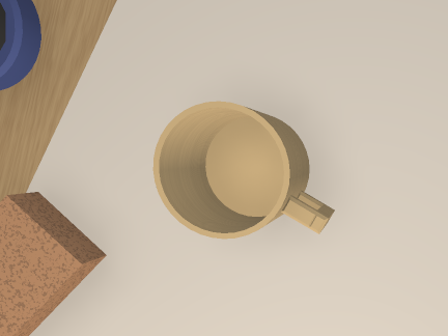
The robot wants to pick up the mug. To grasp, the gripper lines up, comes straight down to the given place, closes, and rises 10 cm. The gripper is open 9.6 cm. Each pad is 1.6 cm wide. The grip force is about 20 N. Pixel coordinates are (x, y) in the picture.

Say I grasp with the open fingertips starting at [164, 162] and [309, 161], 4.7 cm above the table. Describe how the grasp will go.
It's held firmly, and lifts cleanly.
